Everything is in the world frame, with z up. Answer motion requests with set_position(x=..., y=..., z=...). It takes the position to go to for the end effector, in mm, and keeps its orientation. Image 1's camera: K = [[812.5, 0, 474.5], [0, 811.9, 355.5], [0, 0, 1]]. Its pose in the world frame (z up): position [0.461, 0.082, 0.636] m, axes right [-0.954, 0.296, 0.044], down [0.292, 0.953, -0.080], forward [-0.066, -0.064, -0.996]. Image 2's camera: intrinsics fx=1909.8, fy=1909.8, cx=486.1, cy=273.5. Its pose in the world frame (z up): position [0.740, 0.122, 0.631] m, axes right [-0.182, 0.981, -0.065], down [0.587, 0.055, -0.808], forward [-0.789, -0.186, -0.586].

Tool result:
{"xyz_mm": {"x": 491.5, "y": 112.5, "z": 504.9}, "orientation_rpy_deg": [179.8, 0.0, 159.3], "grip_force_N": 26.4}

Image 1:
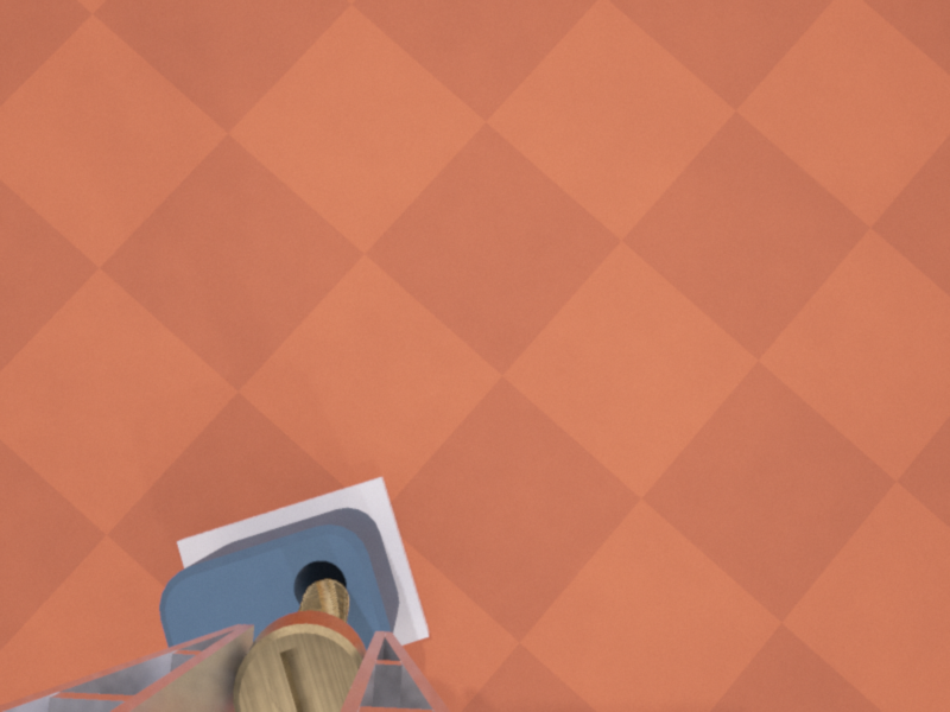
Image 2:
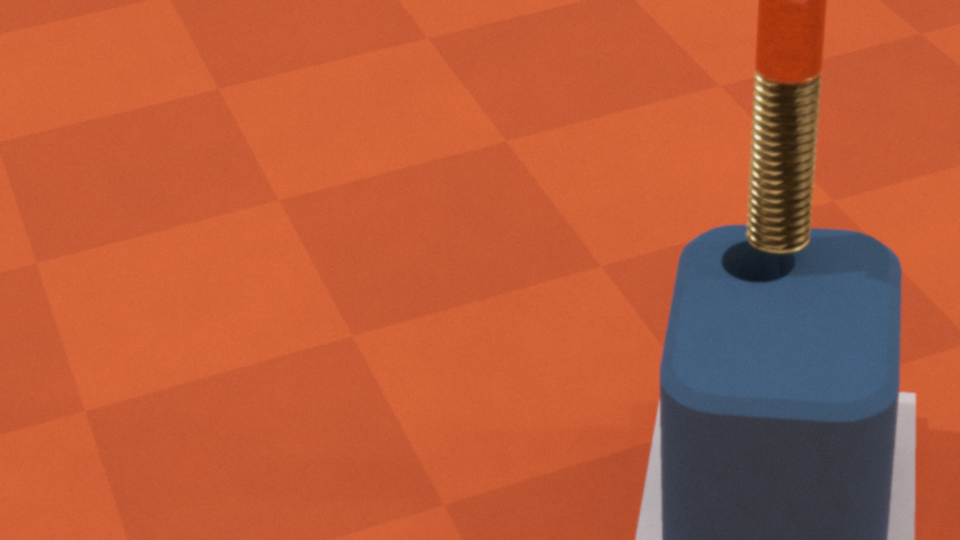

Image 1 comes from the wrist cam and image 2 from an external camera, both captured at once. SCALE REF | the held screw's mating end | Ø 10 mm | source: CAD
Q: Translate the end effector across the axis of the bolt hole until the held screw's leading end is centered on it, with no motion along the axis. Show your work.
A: Now at {"x": 491.5, "y": 112.5, "z": 504.9}
Move by {"x": 1.0, "y": -2.9, "z": 0.0}
x: 491.5 + 1.0 = 492.5
y: 112.5 - 2.9 = 109.6
z: 504.9 + 0.0 = 504.9
So: set_position(x=492.5, y=109.6, z=504.9)
